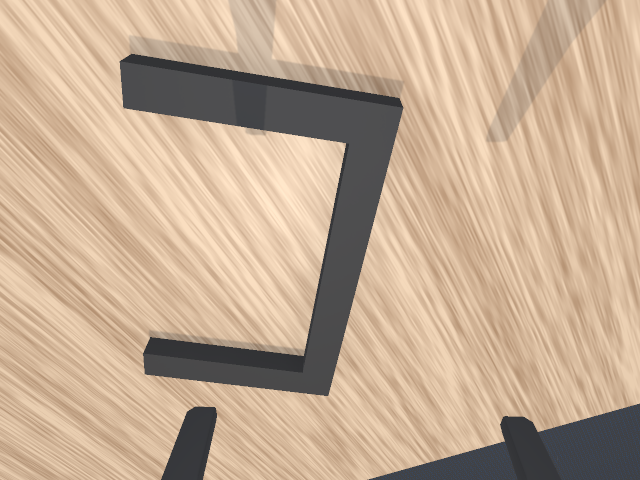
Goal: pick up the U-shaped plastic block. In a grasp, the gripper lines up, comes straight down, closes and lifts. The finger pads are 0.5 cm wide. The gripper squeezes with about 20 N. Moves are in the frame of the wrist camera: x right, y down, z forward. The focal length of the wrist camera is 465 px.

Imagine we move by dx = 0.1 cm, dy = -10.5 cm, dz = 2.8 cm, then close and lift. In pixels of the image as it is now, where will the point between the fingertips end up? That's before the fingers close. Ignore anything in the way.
(356, 52)

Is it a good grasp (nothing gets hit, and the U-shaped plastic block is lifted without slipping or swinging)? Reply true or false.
false
